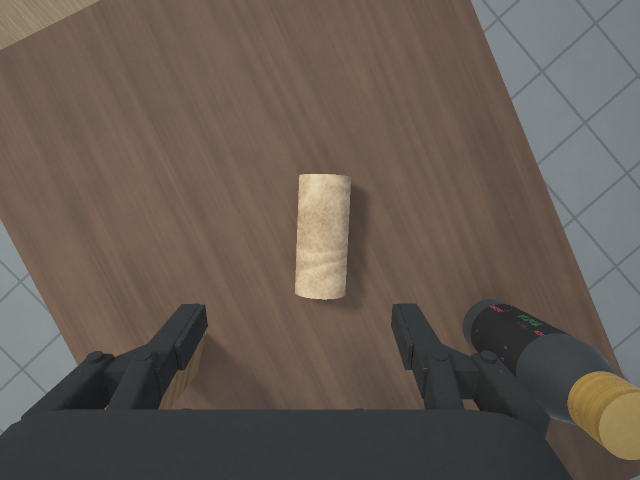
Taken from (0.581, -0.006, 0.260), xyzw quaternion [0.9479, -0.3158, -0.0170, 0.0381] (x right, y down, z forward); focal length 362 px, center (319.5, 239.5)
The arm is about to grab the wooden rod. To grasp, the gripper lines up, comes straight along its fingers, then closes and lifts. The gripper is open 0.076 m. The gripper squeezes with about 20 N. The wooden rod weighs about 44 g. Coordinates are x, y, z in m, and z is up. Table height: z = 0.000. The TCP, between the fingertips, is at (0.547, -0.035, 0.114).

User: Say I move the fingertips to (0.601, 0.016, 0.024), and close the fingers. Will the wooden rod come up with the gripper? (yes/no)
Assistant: no

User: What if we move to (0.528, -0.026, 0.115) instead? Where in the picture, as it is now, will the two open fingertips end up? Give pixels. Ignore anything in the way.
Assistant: (158, 325) and (342, 324)

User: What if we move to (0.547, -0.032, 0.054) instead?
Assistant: (237, 280) and (368, 280)
